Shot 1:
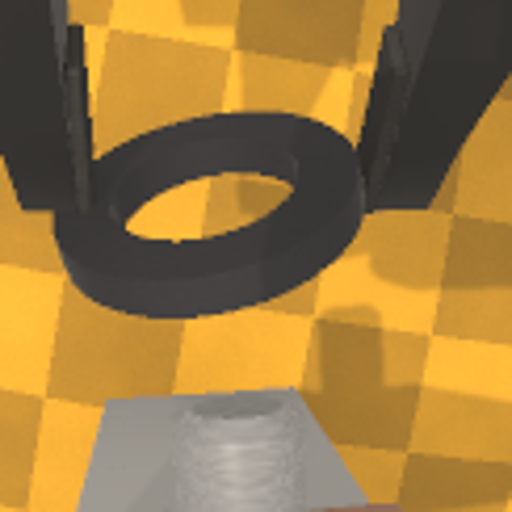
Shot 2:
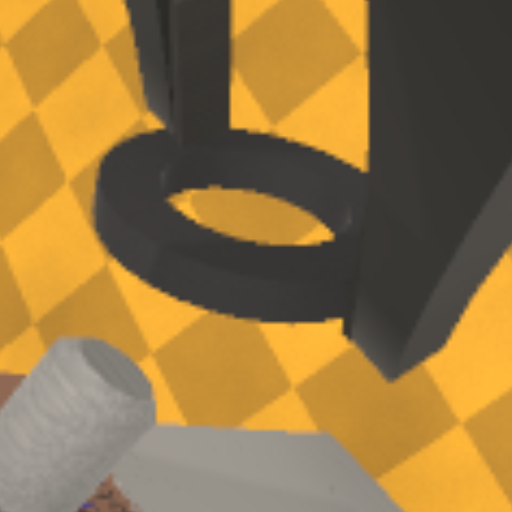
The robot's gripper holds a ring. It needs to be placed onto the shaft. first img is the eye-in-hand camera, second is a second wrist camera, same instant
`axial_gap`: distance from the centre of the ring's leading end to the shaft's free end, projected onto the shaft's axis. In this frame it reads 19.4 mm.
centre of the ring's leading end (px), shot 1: (212, 223)
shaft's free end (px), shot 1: (237, 407)
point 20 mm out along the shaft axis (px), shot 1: (226, 217)
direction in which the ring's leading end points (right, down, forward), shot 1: [0.22, 0.87, 0.44]
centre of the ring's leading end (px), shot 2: (247, 233)
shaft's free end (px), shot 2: (116, 368)
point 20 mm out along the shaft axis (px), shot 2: (234, 226)
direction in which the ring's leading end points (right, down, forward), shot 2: [-0.18, 0.89, 0.42]
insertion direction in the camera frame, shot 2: [-0.62, 0.77, 0.14]
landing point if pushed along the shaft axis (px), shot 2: (138, 364)
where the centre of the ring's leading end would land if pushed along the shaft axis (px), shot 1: (222, 397)
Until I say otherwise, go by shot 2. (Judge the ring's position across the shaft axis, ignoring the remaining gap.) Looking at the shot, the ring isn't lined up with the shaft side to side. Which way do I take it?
Left
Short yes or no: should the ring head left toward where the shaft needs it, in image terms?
Yes
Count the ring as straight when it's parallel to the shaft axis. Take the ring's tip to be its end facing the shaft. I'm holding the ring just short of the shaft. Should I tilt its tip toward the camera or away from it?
Toward the camera.
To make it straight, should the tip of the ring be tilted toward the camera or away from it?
The tip should be tilted 21° toward the camera.
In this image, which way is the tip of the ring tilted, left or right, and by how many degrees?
Right, 23 degrees
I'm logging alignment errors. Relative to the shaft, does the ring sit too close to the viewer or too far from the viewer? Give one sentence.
It sits too far from the viewer.
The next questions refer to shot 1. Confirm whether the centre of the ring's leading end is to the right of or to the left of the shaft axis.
left
